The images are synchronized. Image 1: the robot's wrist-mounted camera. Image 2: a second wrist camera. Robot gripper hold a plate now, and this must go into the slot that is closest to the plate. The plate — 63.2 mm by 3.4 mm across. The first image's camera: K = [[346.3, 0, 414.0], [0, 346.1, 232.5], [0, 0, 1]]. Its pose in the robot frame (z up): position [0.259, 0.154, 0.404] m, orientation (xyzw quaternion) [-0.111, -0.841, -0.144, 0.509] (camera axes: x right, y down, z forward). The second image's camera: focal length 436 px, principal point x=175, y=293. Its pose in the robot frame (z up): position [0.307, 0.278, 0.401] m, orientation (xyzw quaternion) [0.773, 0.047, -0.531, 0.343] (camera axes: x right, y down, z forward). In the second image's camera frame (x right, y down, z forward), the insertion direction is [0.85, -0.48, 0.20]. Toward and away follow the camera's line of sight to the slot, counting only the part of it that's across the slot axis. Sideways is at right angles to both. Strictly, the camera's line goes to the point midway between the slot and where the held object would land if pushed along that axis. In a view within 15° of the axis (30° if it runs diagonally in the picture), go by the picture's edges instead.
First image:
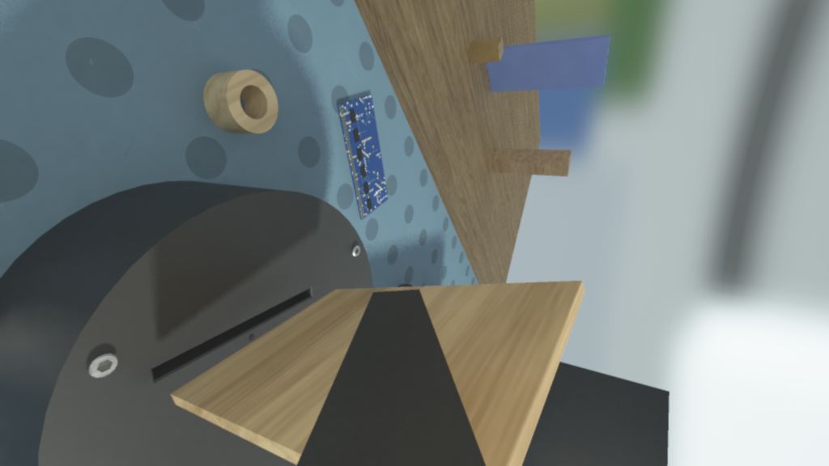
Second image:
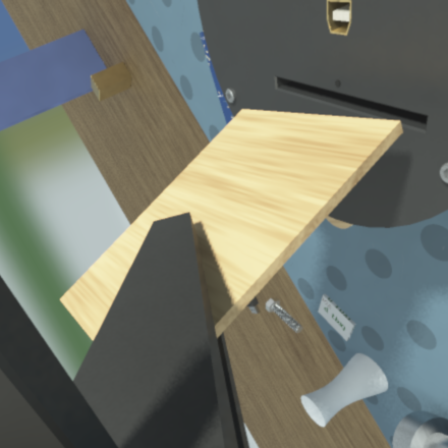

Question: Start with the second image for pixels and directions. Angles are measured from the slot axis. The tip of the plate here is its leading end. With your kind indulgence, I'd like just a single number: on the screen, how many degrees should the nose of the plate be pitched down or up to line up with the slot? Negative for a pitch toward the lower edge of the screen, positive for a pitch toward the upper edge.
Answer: -19°

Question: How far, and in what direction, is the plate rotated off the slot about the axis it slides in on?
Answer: 6 degrees counterclockwise

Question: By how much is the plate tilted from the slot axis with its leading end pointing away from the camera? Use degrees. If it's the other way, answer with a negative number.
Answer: -1

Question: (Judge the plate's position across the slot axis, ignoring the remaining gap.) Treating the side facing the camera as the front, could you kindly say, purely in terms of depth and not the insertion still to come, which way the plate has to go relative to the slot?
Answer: Toward the back

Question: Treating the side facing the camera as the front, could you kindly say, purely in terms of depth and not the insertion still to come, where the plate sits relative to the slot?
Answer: In front of it

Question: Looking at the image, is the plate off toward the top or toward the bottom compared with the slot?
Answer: It's off toward the bottom of the image.

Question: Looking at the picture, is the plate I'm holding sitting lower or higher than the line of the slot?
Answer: lower

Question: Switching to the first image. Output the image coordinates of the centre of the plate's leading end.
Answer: x=271, y=335

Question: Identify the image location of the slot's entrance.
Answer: x=249, y=324

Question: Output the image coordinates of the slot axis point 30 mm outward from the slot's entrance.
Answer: x=311, y=347

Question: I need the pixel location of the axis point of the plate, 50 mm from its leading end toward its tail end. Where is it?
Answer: x=373, y=346

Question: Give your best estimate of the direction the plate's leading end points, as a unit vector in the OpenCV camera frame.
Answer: [-0.78, 0.12, 0.61]

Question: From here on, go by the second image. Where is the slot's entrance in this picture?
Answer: x=338, y=100

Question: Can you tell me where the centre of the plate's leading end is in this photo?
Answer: x=309, y=118

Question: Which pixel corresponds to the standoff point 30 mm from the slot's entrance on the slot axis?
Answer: x=261, y=138

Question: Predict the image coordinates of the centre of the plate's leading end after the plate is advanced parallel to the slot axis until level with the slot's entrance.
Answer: x=341, y=101

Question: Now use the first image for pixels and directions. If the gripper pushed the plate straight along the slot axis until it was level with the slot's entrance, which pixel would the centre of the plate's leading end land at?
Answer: x=246, y=326
